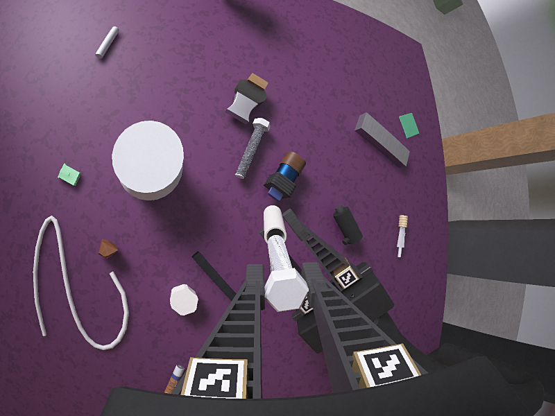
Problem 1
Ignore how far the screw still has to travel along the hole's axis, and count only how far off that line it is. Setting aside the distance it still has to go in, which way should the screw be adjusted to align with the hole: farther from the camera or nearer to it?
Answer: Nearer
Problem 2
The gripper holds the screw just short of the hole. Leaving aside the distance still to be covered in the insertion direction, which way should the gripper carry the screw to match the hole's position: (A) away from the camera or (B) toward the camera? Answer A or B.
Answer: B
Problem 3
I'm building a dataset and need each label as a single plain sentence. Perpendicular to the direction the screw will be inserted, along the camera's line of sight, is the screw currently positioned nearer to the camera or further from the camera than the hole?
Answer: It is positioned further from the camera.
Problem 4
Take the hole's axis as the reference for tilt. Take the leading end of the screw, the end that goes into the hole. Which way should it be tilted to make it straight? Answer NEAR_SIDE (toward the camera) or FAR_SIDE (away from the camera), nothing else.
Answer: NEAR_SIDE
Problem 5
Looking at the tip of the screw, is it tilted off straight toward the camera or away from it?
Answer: Away
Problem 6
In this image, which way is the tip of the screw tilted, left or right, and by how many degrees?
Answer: Left, 2 degrees
